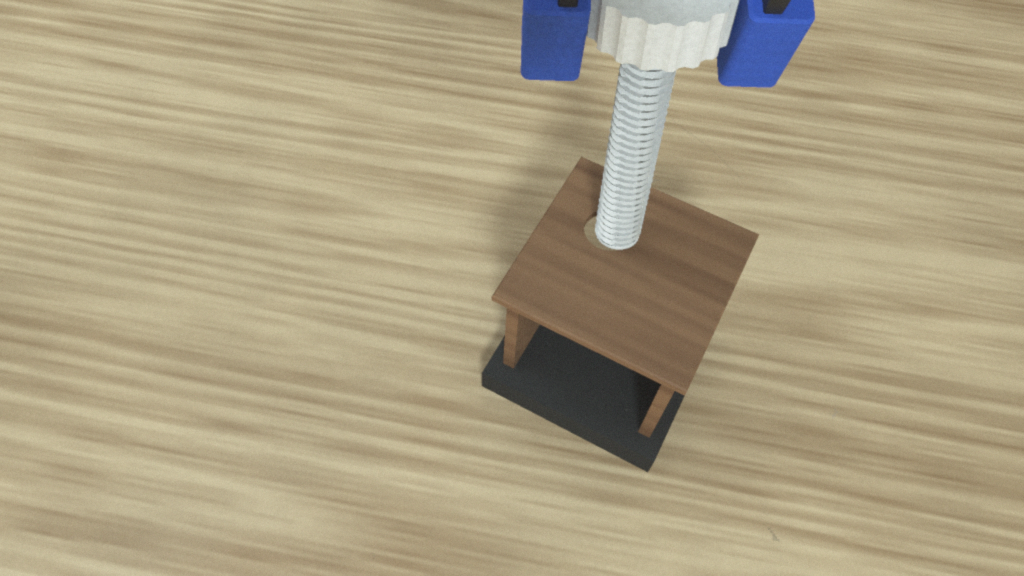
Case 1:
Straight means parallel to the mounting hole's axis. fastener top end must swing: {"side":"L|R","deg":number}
{"side":"R","deg":3}
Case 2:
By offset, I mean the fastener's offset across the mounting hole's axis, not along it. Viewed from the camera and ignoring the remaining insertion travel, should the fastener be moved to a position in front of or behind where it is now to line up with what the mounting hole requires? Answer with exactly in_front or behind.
behind
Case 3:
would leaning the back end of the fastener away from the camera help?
no
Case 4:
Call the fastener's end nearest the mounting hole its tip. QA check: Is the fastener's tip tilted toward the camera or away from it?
The tip is tilted 5° toward the camera.
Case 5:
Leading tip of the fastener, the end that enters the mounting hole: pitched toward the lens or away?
Toward the lens
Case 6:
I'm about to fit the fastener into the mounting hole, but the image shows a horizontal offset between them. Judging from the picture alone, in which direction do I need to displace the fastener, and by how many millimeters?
Left, 1.9 mm.
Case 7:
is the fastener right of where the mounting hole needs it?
yes
